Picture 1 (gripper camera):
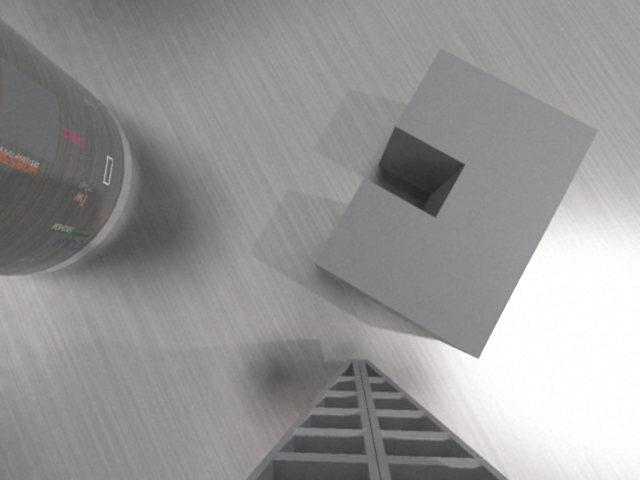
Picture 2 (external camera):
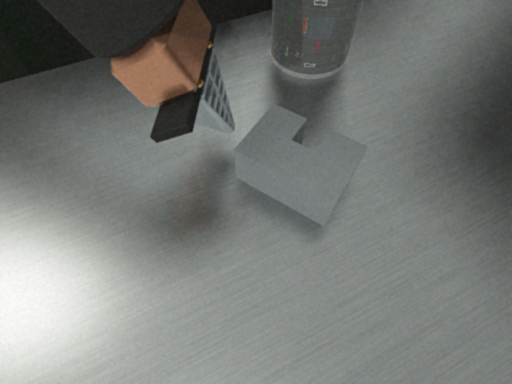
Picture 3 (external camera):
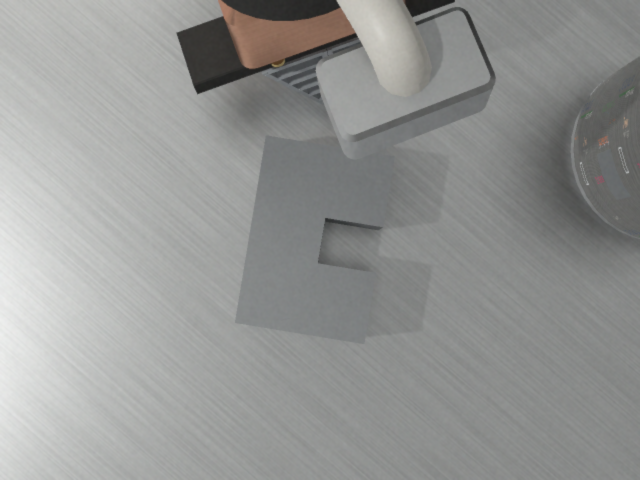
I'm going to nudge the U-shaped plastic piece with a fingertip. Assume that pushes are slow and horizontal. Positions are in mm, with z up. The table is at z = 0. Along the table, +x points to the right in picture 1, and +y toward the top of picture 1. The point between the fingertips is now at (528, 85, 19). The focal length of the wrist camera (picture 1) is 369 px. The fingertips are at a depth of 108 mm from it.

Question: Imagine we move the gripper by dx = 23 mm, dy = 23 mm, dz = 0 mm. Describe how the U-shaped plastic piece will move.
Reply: It slides, and turns counterclockwise by about 10° (seen from above).

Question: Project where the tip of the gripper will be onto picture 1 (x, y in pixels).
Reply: (434, 288)
